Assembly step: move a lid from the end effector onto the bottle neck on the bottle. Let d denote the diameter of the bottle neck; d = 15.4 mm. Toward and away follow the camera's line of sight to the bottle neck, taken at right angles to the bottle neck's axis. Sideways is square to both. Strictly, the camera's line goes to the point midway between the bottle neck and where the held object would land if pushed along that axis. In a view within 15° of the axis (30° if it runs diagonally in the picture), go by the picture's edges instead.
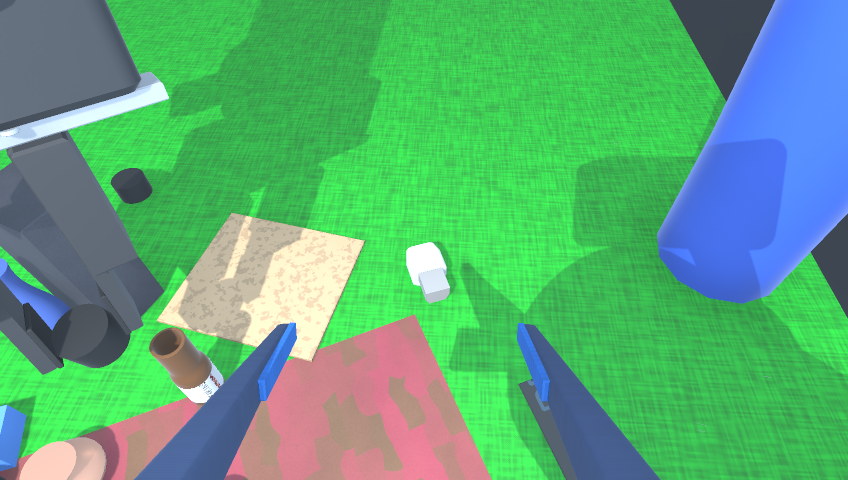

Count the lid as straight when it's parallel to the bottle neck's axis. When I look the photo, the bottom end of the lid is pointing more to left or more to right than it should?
right

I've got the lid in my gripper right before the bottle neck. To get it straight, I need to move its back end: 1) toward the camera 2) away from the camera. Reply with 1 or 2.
2

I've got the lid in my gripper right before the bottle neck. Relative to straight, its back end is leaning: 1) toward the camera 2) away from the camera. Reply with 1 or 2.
1

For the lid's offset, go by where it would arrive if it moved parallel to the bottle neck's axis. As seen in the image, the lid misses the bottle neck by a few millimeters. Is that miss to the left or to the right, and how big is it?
To the left, 16 mm

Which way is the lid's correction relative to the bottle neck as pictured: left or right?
Right
